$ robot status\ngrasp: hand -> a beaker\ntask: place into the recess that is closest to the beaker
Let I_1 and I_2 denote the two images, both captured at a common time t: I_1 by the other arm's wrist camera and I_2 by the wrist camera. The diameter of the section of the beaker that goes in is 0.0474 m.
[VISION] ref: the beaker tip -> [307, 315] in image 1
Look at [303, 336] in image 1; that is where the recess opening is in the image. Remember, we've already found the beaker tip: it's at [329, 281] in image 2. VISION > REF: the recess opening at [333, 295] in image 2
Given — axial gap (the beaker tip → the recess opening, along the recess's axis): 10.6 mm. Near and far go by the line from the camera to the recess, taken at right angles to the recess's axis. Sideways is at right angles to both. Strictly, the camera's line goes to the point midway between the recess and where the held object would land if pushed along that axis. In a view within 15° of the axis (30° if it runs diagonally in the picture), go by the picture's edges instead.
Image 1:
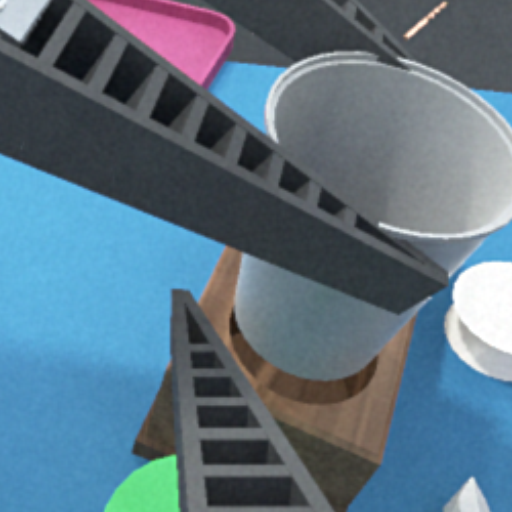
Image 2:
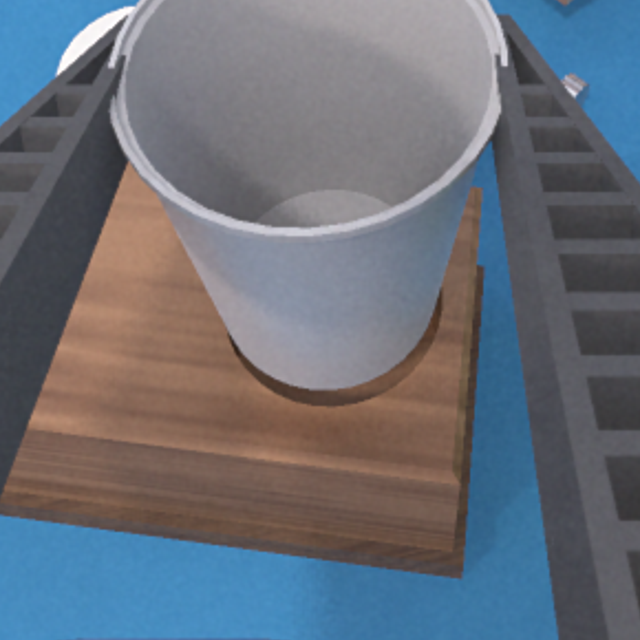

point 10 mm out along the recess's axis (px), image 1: [312, 319]
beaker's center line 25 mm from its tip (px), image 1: [331, 266]
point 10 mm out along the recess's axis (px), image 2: [331, 274]
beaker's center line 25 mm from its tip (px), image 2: [324, 222]
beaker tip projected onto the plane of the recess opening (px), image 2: [331, 304]
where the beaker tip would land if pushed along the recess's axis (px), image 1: [297, 334]
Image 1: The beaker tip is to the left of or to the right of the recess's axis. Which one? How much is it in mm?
left, 2 mm
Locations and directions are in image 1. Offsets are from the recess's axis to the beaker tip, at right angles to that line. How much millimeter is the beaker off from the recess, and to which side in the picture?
2 mm to the left
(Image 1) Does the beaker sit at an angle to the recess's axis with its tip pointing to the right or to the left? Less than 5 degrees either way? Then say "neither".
neither
